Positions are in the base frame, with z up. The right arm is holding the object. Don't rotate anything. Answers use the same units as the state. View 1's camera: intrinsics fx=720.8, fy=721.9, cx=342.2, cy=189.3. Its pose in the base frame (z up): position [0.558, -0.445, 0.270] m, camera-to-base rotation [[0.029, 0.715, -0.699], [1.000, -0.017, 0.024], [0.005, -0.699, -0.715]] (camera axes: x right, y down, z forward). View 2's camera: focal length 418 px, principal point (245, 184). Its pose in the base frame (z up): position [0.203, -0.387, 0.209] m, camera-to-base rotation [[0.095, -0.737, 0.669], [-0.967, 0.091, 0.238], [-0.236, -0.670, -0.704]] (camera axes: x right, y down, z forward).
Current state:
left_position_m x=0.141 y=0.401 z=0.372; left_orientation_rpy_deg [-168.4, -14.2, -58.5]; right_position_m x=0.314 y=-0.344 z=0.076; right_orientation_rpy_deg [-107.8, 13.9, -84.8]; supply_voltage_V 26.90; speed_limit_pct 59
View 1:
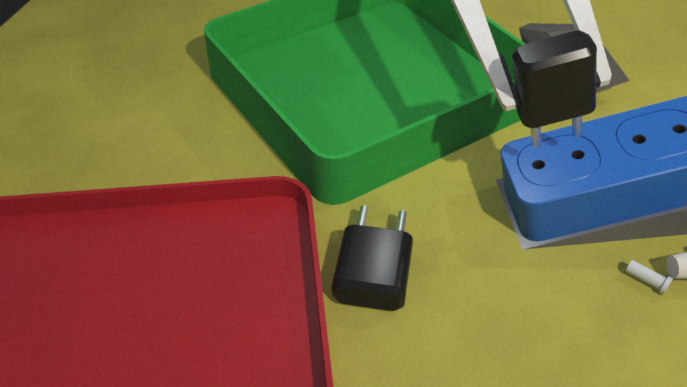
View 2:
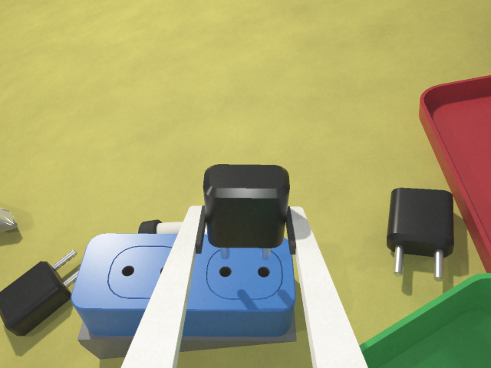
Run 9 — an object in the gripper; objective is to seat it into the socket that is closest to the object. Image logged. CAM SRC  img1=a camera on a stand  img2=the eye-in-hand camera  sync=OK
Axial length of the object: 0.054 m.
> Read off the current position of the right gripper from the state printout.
x=0.314 y=-0.344 z=0.076

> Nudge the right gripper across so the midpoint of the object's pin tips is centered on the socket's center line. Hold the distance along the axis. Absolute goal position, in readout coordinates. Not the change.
x=0.314 y=-0.344 z=0.076

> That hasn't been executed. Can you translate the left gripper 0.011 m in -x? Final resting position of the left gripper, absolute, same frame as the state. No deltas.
x=0.130 y=0.401 z=0.372
